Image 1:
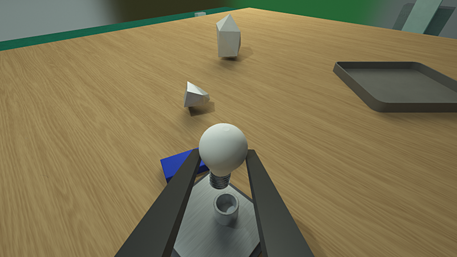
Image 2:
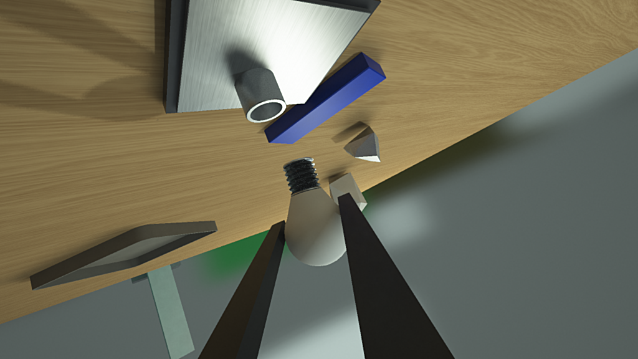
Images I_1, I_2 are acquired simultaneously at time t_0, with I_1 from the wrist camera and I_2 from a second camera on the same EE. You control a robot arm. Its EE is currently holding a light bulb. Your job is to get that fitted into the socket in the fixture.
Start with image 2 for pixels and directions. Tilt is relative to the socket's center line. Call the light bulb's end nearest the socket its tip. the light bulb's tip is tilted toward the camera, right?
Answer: yes
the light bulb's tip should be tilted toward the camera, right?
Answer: no
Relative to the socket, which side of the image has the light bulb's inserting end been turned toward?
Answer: Right
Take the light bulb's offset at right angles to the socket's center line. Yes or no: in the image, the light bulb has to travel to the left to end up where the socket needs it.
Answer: Yes
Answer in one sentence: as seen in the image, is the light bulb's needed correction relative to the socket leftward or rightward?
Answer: Its needed correction is leftward.
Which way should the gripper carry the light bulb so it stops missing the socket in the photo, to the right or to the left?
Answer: It should carry it to the left.
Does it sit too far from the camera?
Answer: No.
